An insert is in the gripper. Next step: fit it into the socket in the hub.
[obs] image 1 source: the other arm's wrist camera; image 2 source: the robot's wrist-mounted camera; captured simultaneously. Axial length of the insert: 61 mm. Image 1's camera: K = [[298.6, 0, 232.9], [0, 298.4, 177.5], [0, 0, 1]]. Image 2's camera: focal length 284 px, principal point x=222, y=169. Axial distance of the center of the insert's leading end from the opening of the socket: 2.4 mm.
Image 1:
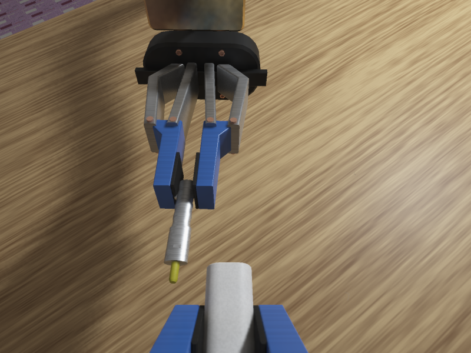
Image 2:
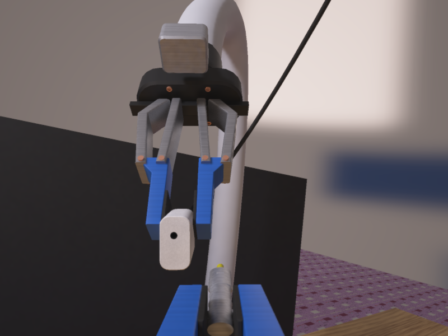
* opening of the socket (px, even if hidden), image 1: x=230, y=273
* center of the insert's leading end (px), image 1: x=172, y=282
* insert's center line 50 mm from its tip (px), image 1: x=185, y=196
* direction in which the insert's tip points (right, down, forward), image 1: [-0.01, 0.75, -0.66]
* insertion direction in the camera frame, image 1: [0.01, 0.77, -0.63]
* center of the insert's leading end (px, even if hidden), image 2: x=220, y=266
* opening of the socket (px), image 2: x=173, y=235
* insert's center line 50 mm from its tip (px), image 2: x=220, y=313
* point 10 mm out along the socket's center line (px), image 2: x=171, y=239
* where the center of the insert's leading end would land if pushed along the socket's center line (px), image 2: x=220, y=264
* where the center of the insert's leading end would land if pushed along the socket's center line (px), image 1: x=172, y=287
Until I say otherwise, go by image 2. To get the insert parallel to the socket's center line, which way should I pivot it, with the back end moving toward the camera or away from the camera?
toward
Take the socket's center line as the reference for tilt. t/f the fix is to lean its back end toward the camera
true
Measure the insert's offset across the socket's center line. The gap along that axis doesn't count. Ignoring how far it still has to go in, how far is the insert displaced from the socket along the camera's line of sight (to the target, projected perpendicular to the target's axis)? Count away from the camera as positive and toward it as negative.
+10.6 mm
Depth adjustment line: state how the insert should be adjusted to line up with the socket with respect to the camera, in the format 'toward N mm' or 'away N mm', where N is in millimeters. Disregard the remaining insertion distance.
toward 10.6 mm
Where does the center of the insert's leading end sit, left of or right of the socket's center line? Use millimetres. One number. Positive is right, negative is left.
29.9
